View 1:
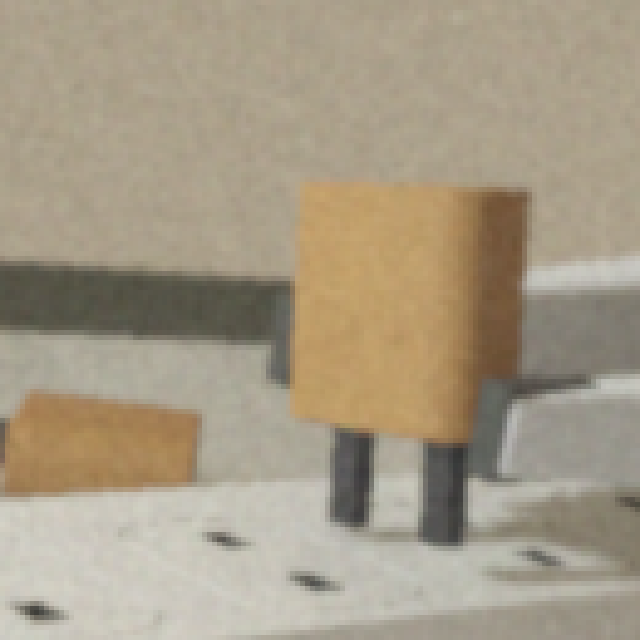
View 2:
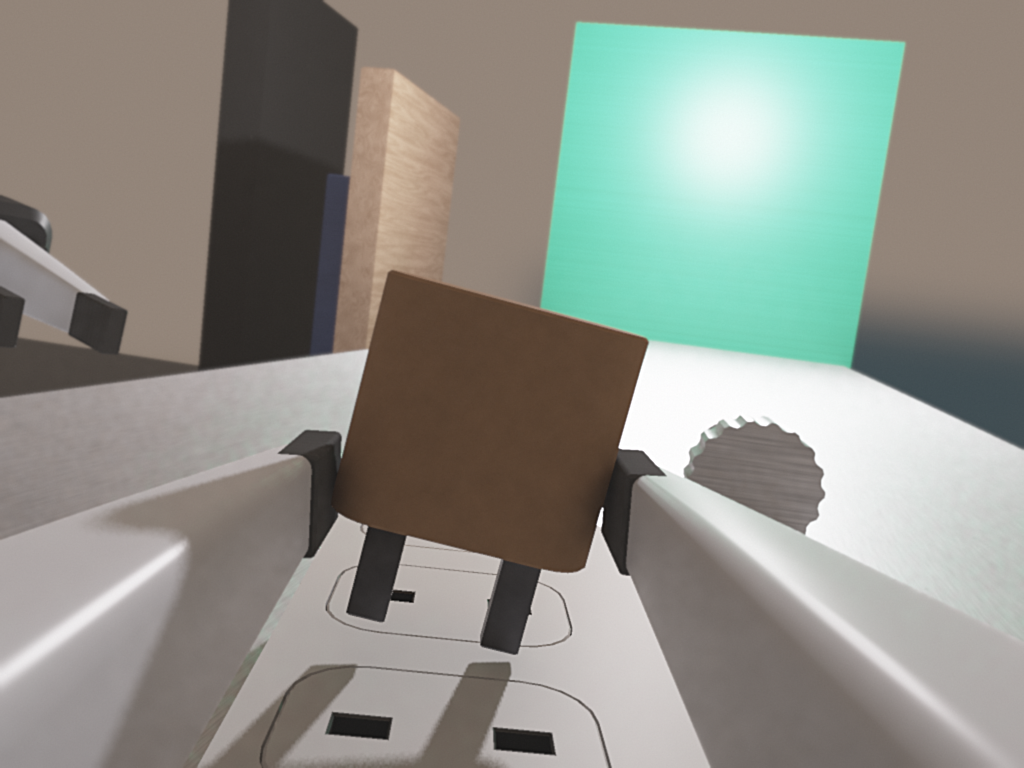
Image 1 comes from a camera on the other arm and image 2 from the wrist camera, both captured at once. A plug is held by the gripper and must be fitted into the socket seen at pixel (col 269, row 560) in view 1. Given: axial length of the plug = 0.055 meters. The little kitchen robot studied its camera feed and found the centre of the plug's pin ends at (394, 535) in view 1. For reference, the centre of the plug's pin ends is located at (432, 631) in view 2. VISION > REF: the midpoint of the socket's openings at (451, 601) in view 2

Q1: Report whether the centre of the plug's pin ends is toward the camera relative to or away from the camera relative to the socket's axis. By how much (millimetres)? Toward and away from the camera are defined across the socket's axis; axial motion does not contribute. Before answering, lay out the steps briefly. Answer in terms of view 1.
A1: View 1: tip at (394, 535), socket at (269, 560)
View 2: tip at (432, 631), socket at (451, 601)
Let g be the gap along the axis, d the offset away from view 1's camera, and s the offset to the right in view 1
s ≈ 18.7 mm
In view 1 it looks 6.5 mm out along the axis: 0.96 g + 0.27 d - 0.01 s = 6.5
In view 2 it looks -2.4 mm across the axis (right is positive): 0.75 d - 0.66 s = -2.4
Solving: g = 3.2 mm, d = 13.3 mm
Answer: 13.3 mm away
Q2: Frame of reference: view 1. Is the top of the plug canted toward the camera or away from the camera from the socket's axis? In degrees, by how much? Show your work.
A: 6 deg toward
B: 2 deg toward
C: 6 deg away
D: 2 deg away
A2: If it were straight, the plug would be seen about 75° from end-on
It's seen about 81° from end-on
Its top leans 81 - 75 = 6° away from the camera, so its tip points toward the camera
Answer: C
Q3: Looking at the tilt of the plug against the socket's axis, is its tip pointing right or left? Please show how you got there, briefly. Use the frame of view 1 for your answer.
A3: Tip at (394, 535)
50 mm back along its center line: (411, 216)
If it were straight, that would be at (441, 221)
The difference has a component of 29.9 px left
At about 6.53 px/mm, that's 29.9 / 6.53 = 4.6 mm
Its top leans asin(4.6 / 50) = 5° that way, so its tip points right
Answer: Right
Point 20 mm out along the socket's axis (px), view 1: (286, 433)
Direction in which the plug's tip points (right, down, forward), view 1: [-0.04, 0.99, 0.16]
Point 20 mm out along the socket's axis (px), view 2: (463, 497)
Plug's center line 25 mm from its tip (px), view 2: (471, 485)
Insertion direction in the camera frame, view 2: [-0.12, 0.99, 0.12]
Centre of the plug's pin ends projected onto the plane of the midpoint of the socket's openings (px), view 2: (430, 650)
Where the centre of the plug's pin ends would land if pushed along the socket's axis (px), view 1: (391, 555)
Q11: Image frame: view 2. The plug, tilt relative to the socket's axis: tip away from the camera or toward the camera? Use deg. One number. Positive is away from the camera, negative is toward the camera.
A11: 0
